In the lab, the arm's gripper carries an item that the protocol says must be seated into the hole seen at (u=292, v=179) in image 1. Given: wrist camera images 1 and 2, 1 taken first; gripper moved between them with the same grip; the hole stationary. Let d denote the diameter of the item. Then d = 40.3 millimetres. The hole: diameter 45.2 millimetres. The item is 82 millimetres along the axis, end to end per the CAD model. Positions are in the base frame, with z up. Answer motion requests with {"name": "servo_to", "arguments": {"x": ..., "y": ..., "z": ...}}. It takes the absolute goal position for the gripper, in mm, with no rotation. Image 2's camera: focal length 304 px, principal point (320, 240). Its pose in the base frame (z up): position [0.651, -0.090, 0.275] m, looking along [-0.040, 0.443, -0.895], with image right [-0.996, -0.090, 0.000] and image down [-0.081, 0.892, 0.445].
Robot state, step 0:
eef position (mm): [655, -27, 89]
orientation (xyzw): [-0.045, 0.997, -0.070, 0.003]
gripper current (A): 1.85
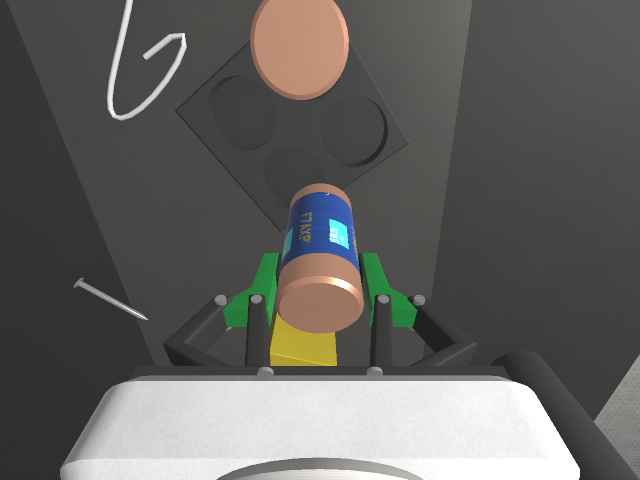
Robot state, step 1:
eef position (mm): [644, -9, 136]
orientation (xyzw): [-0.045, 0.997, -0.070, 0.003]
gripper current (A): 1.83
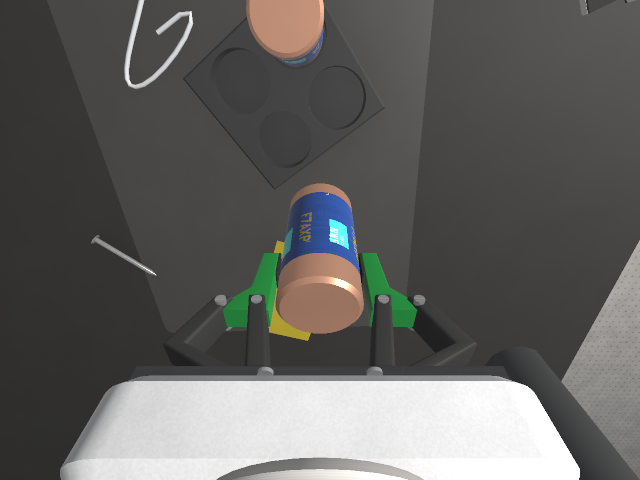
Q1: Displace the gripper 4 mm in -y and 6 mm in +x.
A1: {"name": "servo_to", "arguments": {"x": 650, "y": -13, "z": 136}}
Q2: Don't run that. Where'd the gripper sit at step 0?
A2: [655, -27, 89]
